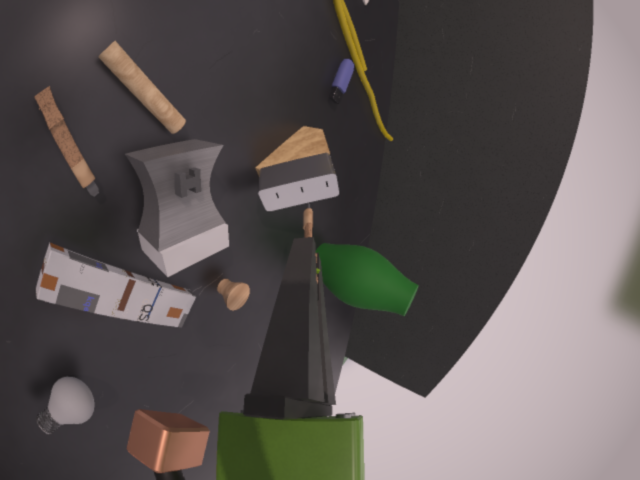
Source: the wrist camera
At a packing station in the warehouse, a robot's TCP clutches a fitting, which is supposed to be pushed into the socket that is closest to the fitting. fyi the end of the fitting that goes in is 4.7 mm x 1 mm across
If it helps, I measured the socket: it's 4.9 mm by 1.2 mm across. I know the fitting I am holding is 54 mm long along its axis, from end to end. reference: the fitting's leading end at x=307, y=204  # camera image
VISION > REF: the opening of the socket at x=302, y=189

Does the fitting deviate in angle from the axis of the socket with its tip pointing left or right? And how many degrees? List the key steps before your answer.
Tip at x=307, y=204
20 mm back along its center line: x=308, y=229
If it were straight, that would be at x=311, y=229
The difference has a component of 3.5 px left
At about 1.83 px/mm, that's 3.5 / 1.83 = 1.9 mm
Its back end leans asin(1.9 / 20) = 5° that way, so its tip points right
So: 5° right
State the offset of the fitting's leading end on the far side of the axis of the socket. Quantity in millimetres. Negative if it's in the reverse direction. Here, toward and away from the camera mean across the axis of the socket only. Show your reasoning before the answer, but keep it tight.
Tip at x=307, y=204, socket at x=302, y=189
Gap along the axis ≈ 15.6 mm
Pushed straight in, it lands at x=305, y=187
Its miss has a component of 1.6 px toward the camera
Scale that way ≈ 1.18 px/mm
Offset = 1.6 / 1.18 = 1.4 mm
So: -1.4
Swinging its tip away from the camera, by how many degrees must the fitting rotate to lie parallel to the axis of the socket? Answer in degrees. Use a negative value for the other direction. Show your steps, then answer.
Tip at x=307, y=204
20 mm back along its center line: x=308, y=229
If it were straight, that would be at x=311, y=229
The difference has a component of 0.8 px toward the camera
At about 1.19 px/mm, that's 0.8 / 1.19 = 0.7 mm
Its back end leans asin(0.7 / 20) = 2° that way, so its tip points away from the camera
So: -2
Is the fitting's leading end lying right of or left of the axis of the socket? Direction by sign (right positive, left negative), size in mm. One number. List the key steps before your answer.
Tip at x=307, y=204, socket at x=302, y=189
Gap along the axis ≈ 15.6 mm
Pushed straight in, it lands at x=305, y=187
Its miss has a component of 3.4 px right
Scale that way ≈ 1.57 px/mm
Offset = 3.4 / 1.57 = 2.2 mm
So: +2.2
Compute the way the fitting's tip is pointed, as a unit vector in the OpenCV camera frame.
[-0.04, -0.77, 0.64]
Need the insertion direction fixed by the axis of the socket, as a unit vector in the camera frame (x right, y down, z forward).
[-0.14, -0.78, 0.61]
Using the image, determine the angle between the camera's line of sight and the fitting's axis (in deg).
43
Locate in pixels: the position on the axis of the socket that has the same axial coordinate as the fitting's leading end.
x=304, y=206
